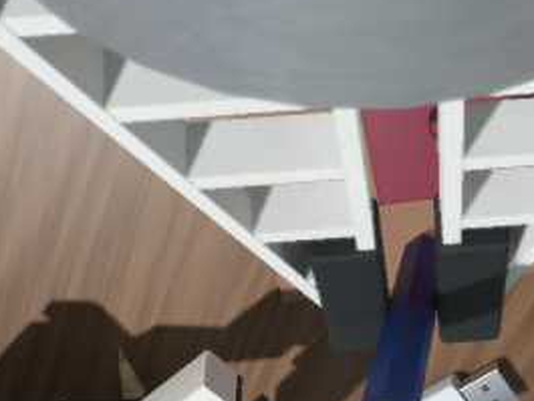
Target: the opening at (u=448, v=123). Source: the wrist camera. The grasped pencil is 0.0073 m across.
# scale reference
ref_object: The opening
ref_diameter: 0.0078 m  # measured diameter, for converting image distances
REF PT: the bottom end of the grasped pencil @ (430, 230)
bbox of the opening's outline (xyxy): [428, 101, 469, 144]
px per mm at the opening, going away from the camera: 5.5
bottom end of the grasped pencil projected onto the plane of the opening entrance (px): (437, 184)
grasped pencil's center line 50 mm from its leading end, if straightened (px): (410, 372)
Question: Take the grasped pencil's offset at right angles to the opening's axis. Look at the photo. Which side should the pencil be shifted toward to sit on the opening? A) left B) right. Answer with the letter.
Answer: B
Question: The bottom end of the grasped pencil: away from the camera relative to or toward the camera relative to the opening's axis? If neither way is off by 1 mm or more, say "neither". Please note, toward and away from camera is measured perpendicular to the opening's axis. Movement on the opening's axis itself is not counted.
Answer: away
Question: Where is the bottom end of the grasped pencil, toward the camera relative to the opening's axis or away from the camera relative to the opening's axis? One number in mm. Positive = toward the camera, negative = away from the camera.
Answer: -11.7
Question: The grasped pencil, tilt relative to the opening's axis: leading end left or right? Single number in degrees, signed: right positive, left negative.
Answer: 1
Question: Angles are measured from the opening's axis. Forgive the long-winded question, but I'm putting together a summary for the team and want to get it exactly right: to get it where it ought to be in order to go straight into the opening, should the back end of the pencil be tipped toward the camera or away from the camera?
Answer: Away
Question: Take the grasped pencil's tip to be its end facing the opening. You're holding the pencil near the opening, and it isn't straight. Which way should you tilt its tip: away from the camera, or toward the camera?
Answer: toward
